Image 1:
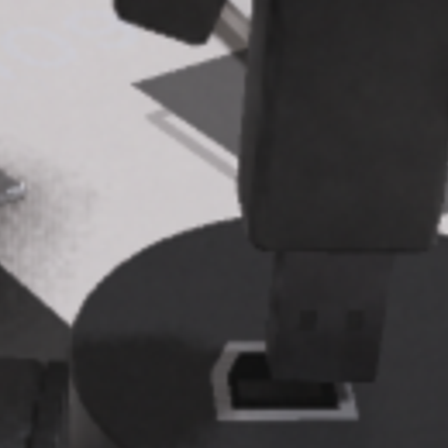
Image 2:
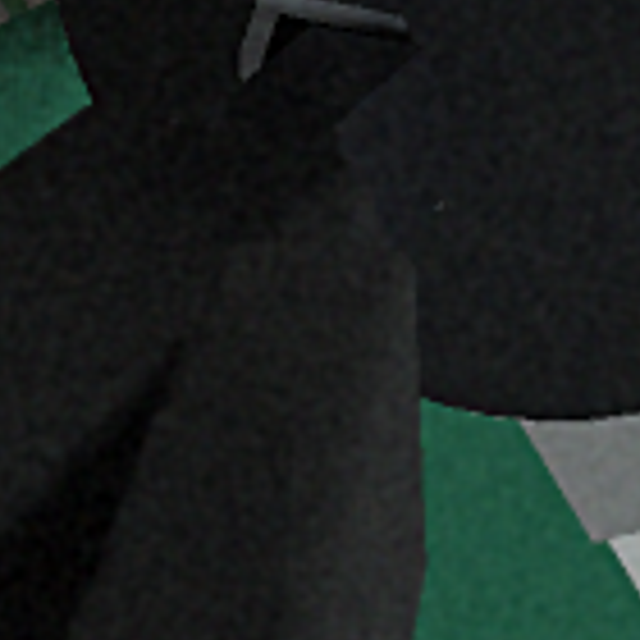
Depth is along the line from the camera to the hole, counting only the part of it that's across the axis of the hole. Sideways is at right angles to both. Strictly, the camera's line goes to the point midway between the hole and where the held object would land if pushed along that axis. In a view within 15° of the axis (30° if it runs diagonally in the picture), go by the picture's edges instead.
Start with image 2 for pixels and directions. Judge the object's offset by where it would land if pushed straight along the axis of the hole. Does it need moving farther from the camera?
Yes.
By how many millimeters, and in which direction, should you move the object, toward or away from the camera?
3 mm away from the camera
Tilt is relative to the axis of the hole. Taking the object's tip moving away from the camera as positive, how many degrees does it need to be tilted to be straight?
-3°
